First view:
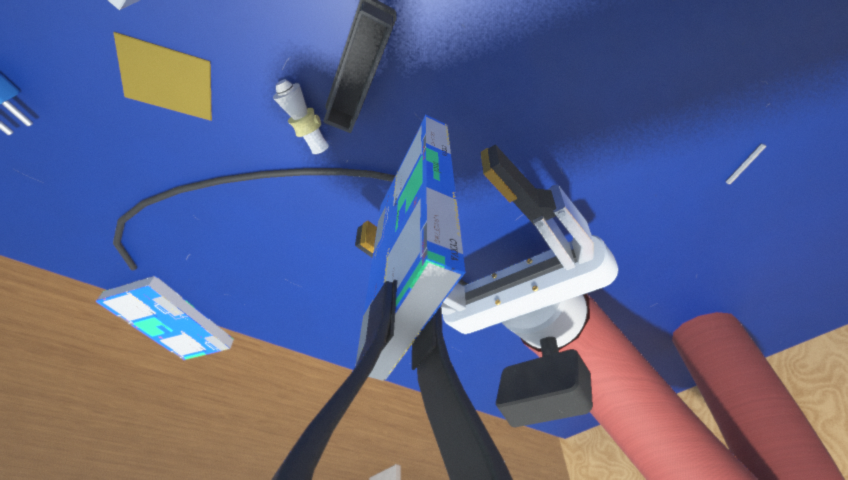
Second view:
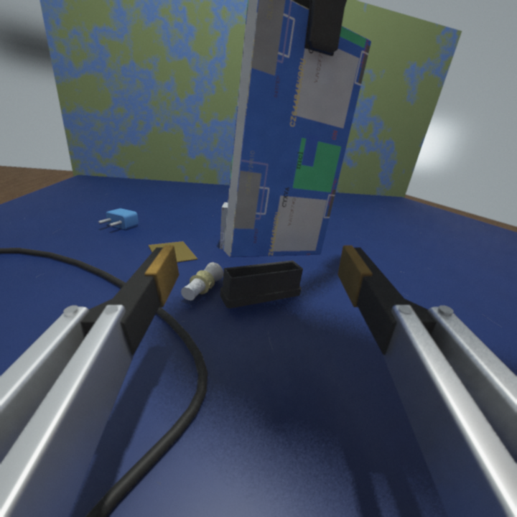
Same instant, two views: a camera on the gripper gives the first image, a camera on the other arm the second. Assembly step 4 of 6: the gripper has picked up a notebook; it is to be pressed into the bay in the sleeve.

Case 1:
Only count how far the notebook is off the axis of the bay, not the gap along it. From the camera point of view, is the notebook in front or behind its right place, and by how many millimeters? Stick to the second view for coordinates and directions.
In front, 51.7 mm
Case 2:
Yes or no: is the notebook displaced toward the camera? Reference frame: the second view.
Yes
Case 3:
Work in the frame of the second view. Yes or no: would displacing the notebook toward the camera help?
No
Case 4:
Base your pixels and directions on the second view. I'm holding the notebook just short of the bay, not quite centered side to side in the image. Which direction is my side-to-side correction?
Leftward.
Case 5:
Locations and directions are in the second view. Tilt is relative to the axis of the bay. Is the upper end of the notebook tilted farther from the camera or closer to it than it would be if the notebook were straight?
farther
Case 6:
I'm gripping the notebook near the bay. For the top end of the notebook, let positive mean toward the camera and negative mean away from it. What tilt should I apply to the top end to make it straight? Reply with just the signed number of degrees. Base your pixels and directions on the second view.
5
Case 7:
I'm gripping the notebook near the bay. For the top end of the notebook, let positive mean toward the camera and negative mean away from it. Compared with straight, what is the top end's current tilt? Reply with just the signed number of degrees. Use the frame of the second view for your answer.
-5
